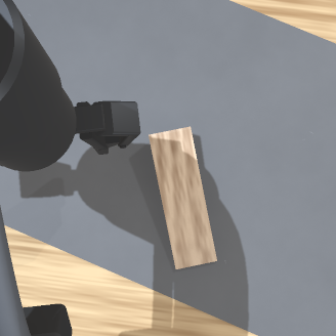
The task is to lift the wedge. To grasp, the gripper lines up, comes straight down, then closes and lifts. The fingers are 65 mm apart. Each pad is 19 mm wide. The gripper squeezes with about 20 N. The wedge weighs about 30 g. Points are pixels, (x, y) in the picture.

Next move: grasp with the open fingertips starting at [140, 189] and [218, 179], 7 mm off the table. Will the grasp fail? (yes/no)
no
